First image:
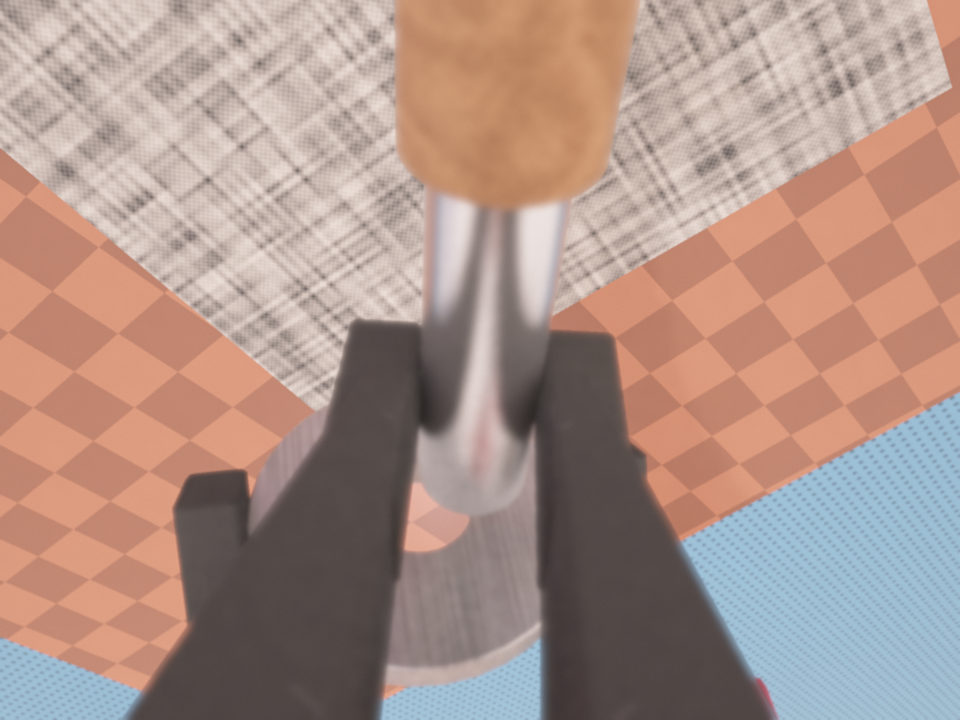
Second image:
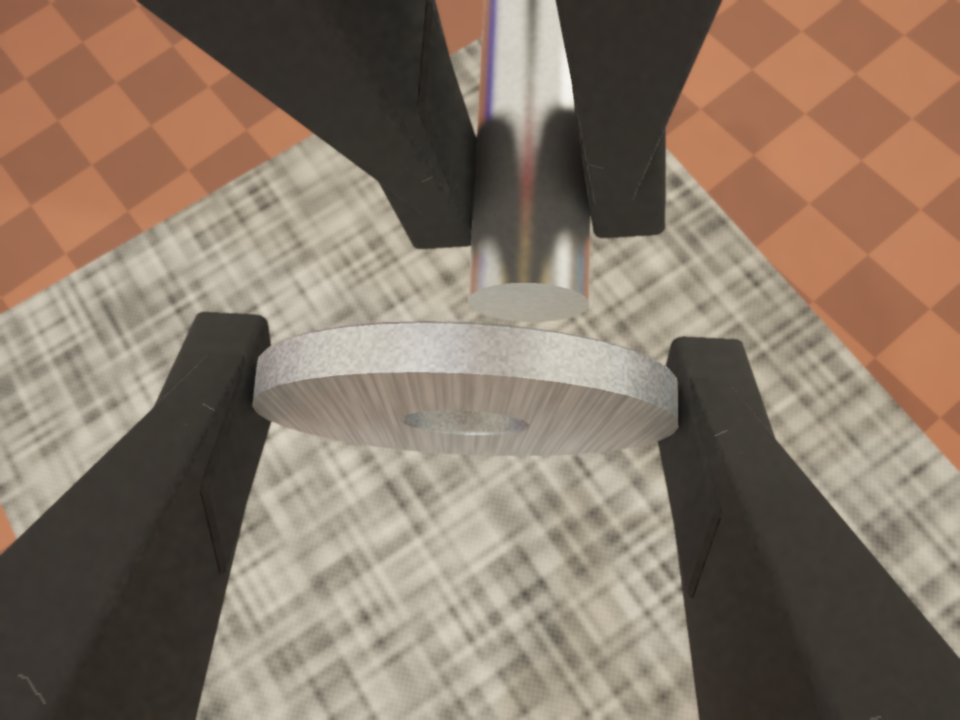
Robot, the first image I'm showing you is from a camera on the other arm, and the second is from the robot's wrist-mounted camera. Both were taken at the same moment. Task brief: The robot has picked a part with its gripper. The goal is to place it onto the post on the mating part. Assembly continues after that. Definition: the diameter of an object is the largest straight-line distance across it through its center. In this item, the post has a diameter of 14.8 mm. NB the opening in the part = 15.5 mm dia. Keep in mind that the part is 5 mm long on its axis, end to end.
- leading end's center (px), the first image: x=419, y=505
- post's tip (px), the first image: x=472, y=470
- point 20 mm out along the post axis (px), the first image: x=464, y=547
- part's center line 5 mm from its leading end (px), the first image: x=419, y=524
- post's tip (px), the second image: x=528, y=303
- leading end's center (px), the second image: x=467, y=382
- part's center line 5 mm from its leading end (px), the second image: x=465, y=423
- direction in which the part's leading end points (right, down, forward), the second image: [0.05, -0.96, 0.26]
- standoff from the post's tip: 10 mm
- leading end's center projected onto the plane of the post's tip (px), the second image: x=471, y=305
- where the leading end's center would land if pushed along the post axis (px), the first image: x=420, y=465
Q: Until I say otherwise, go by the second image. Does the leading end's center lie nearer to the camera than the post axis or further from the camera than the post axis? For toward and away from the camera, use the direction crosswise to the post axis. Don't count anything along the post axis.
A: further
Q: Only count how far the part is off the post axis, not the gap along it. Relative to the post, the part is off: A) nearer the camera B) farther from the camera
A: B
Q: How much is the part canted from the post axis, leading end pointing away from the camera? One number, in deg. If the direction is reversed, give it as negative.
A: 0
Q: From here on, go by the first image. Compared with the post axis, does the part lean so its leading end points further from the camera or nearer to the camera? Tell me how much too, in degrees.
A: 0 deg
